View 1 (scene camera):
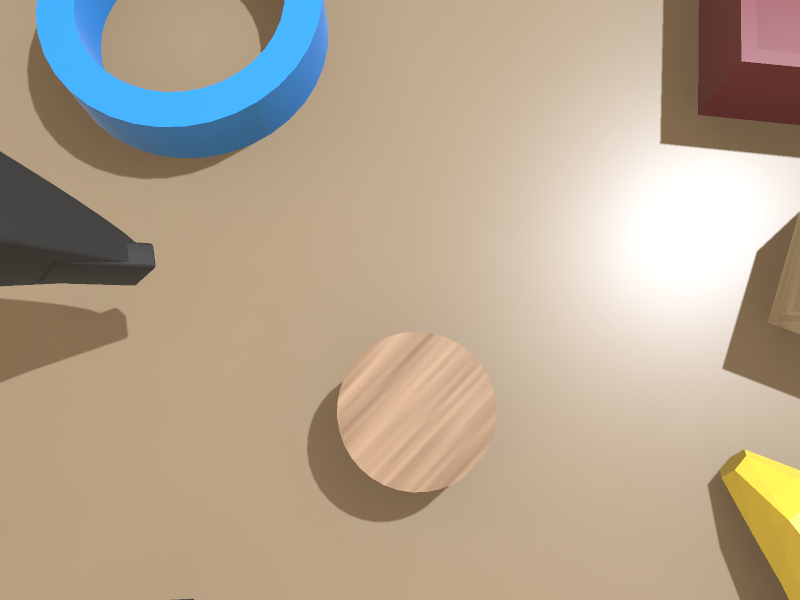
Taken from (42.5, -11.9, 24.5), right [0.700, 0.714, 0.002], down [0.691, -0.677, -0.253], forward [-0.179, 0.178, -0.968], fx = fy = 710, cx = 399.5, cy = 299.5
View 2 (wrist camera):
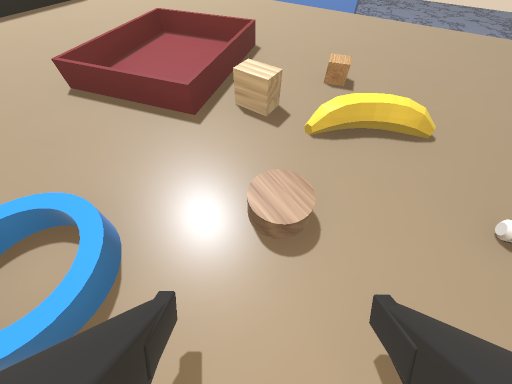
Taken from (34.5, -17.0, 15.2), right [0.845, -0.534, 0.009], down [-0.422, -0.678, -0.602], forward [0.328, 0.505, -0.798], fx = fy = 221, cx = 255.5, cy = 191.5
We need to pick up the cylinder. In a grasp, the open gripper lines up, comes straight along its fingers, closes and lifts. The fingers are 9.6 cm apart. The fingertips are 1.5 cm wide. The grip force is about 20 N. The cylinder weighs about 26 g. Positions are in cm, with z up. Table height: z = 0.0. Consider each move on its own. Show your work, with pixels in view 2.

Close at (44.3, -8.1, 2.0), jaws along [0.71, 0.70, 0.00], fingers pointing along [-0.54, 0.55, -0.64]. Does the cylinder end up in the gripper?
Open fingertips: (288, 214) and (302, 130)
Their height above the table: 2.0 cm
Way in: a finger hits the cylinder at (306, 216).
Answer: No

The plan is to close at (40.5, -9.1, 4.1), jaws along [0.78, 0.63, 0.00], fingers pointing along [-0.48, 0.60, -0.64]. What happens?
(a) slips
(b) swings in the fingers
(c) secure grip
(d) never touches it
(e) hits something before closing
Open fingertips: (240, 237) and (284, 132)
Their height above the table: 4.1 cm
Way in: clear.
Between the pads: nothing. They close 1.7 cm to the side of it.
Answer: d

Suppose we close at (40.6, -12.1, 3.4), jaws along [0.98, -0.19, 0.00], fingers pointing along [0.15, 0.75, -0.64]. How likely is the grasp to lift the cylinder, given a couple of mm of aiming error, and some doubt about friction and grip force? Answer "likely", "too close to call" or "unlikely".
Open fingertips: (220, 237) and (357, 190)
Their height above the table: 3.4 cm
Way in: clear.
Between the pads: nothing. They close 1.0 cm short of it.
Answer: unlikely

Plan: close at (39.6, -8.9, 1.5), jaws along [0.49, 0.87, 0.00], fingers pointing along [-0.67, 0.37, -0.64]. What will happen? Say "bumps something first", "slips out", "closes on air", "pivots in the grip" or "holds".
Open fingertips: (251, 156) and (257, 263)
Their height above the table: 1.5 cm
Way in: clear.
The fingers overlap it by 2.1 cm from their tips.
Width at the pads: 4.9 cm
Once gripped, the pads press on it head-on.
Weight: about 26 g
Center of mass: (279, 202)
The pads can hold that.
Answer: holds

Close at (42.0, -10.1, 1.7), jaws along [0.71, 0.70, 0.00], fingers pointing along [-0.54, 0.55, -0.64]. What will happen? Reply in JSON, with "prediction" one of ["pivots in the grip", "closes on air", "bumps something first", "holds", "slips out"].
Open fingertips: (278, 255) and (296, 153)
Their height above the table: 1.7 cm
Way in: clear.
The fingers overlap it by 1.8 cm from their tips.
Width at the pads: 4.8 cm
Once gripped, the pads press on it about 5° from head-on.
Weight: about 26 g
Center of mass: (279, 202)
The pads can hold that.
Answer: {"prediction": "holds"}
